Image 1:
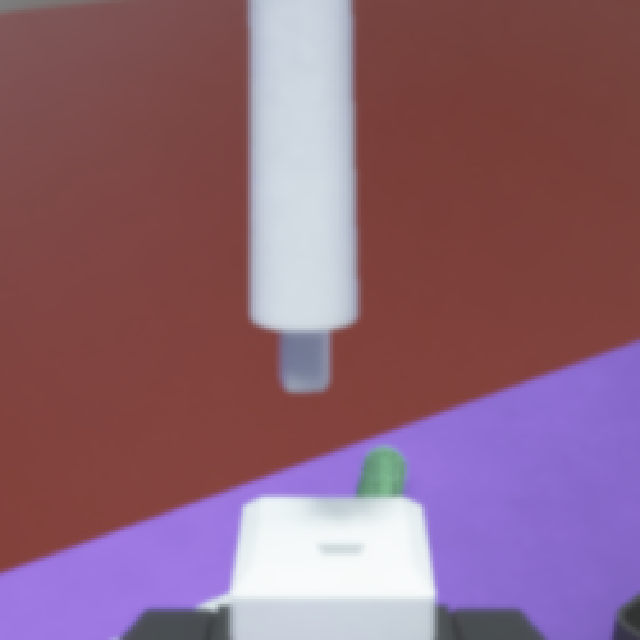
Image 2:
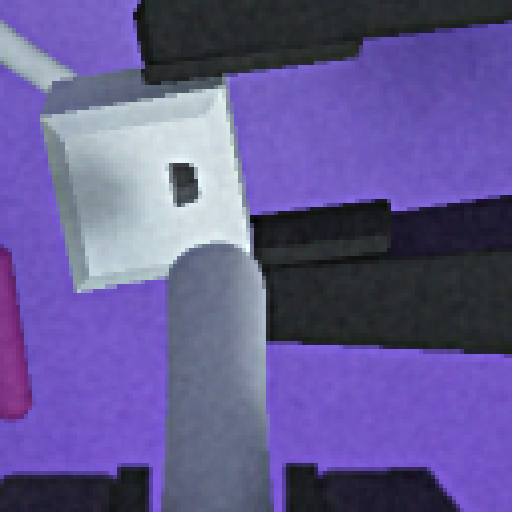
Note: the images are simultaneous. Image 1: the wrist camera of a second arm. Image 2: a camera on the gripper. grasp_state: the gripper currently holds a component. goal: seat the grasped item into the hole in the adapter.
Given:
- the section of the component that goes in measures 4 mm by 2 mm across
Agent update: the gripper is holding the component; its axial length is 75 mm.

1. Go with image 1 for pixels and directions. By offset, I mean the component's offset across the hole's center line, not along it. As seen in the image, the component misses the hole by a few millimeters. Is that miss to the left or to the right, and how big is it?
To the left, 3.0 mm
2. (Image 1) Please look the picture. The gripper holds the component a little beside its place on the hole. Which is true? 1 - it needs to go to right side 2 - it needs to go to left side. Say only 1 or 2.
1
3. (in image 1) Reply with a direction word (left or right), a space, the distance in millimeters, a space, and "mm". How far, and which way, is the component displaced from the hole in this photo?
left 3.0 mm
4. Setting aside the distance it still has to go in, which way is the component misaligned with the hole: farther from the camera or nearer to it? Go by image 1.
Nearer
